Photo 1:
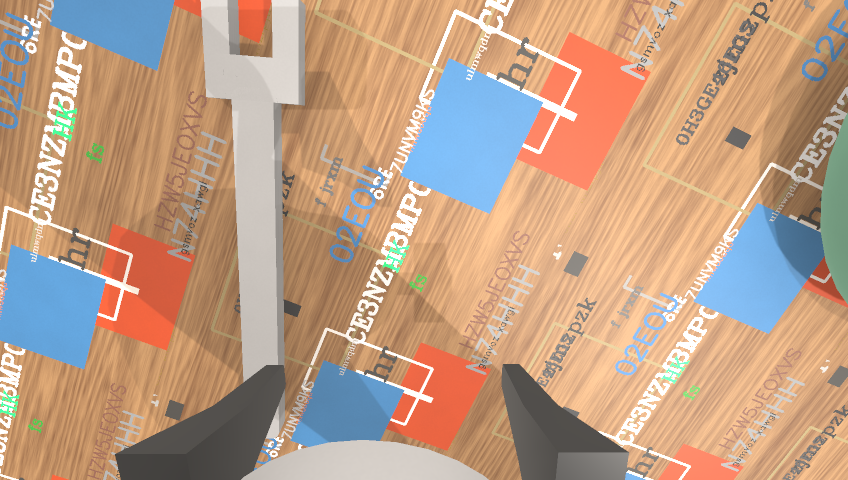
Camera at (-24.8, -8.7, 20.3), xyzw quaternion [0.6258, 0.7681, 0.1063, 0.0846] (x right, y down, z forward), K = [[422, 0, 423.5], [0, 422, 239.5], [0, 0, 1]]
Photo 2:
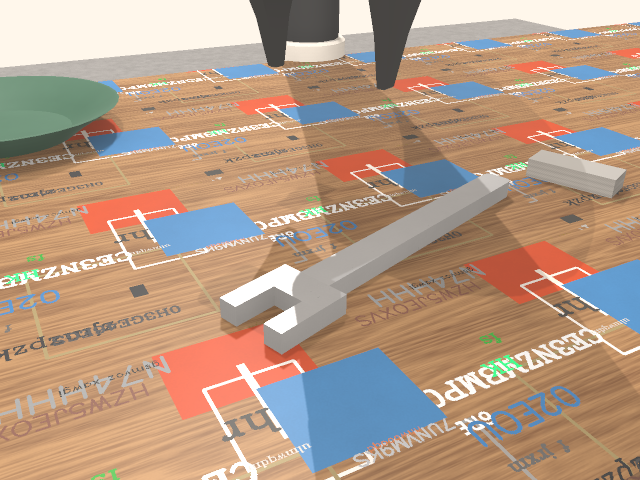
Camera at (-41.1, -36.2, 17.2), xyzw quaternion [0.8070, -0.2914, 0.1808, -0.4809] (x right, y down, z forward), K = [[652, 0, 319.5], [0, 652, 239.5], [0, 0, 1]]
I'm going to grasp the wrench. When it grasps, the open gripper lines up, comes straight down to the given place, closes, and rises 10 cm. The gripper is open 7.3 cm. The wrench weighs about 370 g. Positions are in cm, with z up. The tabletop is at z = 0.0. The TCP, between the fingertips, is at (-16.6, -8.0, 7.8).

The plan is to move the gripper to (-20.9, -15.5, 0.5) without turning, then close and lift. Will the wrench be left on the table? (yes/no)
no
